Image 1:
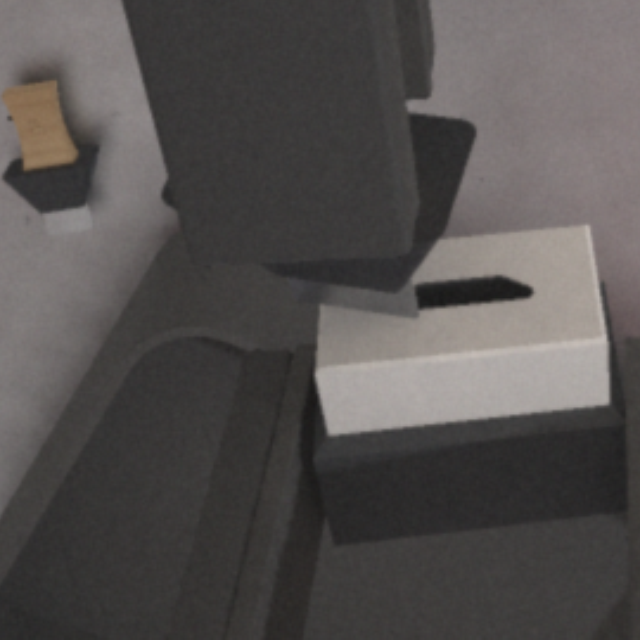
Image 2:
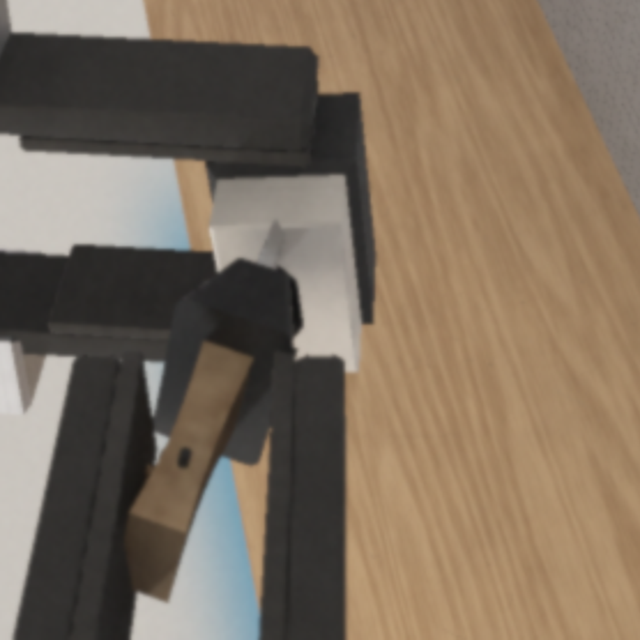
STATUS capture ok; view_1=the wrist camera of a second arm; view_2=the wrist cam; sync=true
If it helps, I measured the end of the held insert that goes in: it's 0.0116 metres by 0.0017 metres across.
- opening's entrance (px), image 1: (460,292)
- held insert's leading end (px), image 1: (360,302)
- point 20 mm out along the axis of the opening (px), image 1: (439,120)
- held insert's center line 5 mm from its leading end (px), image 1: (351,271)
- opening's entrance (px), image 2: (287,304)
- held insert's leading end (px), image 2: (273,253)
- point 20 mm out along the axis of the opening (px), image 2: (272,440)
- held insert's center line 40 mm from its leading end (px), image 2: (152,551)
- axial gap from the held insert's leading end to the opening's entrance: 1 mm
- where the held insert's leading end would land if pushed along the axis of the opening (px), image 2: (274,250)
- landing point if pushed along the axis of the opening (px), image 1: (361,306)

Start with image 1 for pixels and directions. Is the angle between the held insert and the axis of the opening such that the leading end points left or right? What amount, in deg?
right, 2°

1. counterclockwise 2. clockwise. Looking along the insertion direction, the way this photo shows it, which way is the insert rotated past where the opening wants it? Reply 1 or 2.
2

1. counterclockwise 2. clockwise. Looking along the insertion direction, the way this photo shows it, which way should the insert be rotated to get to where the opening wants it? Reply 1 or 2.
1

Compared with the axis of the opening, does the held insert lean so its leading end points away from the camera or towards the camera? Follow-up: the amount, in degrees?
away, 11°
